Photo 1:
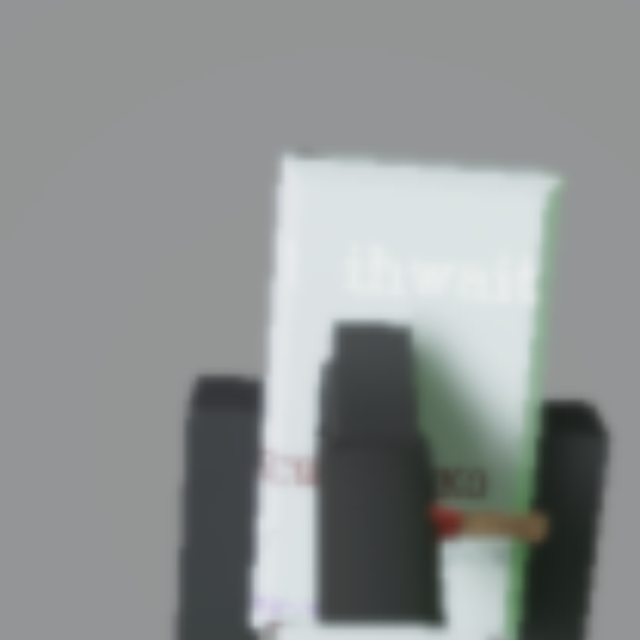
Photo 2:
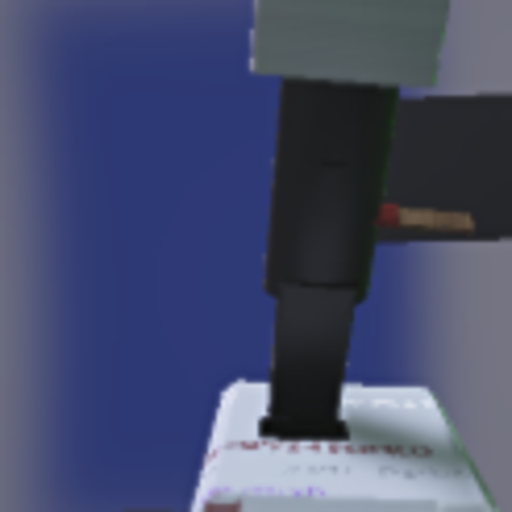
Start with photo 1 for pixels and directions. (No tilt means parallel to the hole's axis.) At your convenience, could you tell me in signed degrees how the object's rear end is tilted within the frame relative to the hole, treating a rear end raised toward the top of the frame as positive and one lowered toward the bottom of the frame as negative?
-28.2°
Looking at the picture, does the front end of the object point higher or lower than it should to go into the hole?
higher
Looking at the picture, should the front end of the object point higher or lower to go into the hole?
lower
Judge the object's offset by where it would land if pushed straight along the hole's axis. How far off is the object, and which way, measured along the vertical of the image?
5.6 mm toward the top
